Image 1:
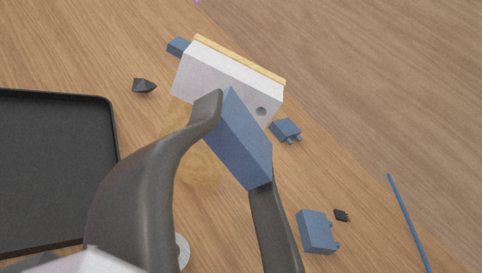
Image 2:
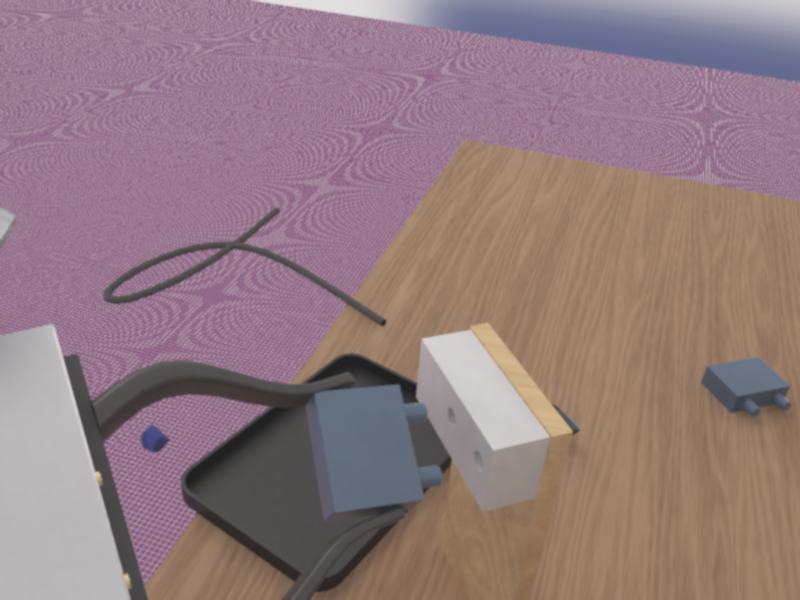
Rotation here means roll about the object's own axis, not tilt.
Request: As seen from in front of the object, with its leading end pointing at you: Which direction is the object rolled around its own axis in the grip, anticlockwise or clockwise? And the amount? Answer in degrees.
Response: Clockwise, 4°
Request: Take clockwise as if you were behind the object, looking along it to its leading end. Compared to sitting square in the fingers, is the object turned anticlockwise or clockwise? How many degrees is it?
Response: Anticlockwise, 4°
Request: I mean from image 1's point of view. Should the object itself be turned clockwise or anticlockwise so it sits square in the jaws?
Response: Clockwise
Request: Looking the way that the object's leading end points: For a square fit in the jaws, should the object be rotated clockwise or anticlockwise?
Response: Clockwise
